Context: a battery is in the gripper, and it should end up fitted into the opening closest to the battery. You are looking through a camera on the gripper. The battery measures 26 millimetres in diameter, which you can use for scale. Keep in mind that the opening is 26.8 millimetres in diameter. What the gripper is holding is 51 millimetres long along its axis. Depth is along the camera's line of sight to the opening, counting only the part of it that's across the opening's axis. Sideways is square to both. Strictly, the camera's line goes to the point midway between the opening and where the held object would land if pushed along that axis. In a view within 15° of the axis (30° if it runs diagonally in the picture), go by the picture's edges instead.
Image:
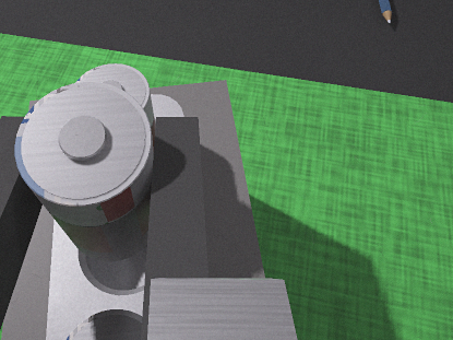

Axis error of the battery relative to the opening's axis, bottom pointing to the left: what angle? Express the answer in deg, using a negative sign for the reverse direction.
0

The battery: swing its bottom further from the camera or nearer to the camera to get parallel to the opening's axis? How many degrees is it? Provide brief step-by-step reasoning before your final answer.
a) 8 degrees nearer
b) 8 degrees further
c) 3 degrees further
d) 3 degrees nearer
If it were straight, the battery would be seen about 26° from end-on
It's seen about 18° from end-on
Its back end leans 26 - 18 = 8° nearer to the camera, so its bottom points further from the camera
Final answer: a
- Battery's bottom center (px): [112, 214]
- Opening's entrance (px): [125, 245]
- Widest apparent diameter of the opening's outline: 86 px
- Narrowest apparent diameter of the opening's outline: 78 px
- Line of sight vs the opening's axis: 22 degrees

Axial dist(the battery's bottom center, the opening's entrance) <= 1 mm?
No
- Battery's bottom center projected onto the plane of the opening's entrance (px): [125, 245]
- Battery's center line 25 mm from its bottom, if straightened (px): [95, 171]
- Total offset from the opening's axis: 0.0 mm
